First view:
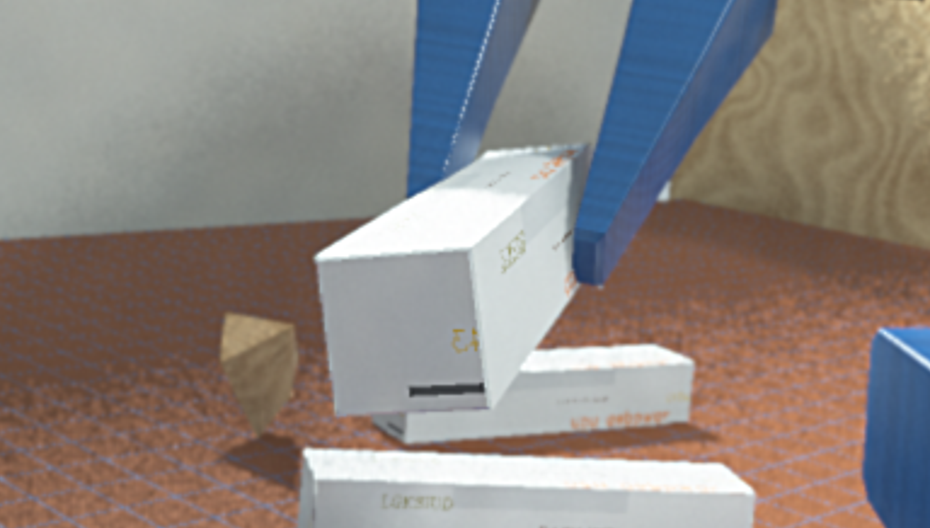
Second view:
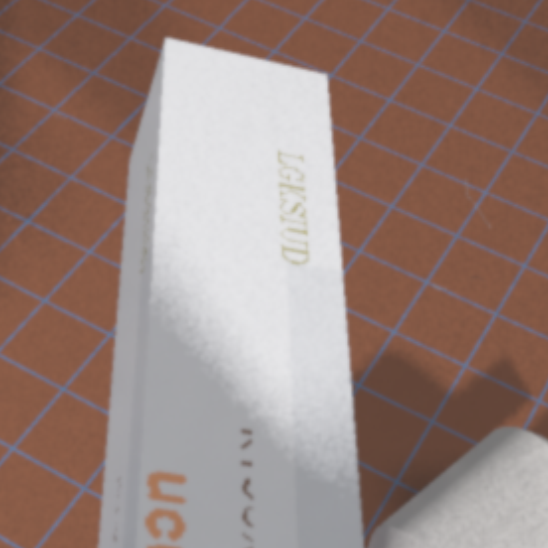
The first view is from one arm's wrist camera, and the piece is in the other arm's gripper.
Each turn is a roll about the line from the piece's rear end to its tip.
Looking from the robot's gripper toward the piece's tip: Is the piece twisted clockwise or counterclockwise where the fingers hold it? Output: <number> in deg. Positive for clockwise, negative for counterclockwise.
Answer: 15
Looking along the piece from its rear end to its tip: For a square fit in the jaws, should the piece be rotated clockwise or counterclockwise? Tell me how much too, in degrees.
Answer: 15 deg counterclockwise
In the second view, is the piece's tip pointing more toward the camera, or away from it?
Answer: away
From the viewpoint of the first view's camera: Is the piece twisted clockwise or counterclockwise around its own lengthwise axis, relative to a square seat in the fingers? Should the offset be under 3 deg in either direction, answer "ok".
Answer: counterclockwise
